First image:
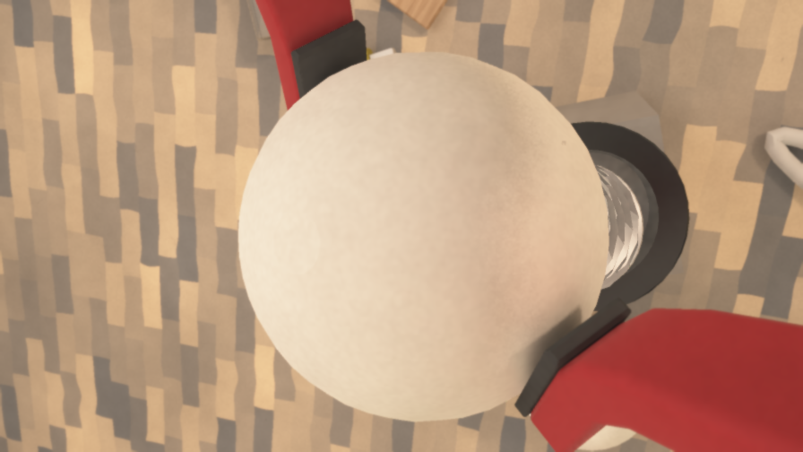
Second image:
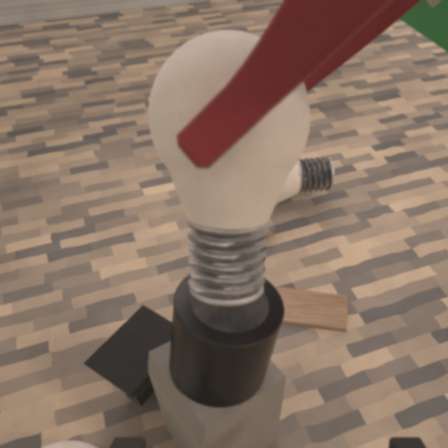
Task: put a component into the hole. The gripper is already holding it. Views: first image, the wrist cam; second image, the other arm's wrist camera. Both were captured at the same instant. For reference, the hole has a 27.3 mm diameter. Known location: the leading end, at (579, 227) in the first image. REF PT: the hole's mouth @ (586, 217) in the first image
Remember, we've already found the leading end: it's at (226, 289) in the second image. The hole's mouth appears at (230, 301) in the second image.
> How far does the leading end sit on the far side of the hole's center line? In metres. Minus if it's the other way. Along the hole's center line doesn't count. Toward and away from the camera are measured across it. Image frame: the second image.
0.0002
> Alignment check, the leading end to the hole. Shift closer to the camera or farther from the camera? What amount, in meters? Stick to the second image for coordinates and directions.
Closer, 0.0002 m
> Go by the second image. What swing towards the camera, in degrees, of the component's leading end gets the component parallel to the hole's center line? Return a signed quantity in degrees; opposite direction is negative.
-18
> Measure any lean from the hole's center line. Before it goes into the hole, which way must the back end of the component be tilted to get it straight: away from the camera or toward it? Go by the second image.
The back end must be tilted 18° toward the camera.
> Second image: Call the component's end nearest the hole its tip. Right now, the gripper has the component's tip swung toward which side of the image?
Right
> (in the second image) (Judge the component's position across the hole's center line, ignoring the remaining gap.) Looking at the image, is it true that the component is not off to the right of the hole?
Yes
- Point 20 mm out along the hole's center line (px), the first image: (584, 226)
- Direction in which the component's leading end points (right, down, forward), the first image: [0.58, -0.02, 0.81]
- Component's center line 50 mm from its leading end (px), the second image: (229, 137)
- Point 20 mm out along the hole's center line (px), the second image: (238, 258)
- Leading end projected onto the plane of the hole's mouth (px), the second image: (224, 300)
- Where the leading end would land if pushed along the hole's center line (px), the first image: (579, 224)
